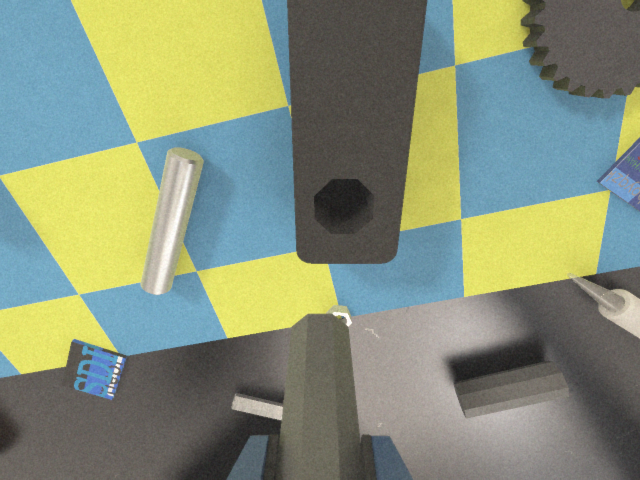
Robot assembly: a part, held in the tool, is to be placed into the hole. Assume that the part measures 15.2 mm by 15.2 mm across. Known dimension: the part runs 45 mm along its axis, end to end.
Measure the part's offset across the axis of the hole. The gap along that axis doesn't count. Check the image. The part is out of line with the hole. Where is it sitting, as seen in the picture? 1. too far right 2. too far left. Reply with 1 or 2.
2
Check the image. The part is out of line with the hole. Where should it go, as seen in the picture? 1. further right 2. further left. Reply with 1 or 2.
1
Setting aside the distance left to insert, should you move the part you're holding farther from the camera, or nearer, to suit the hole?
Nearer
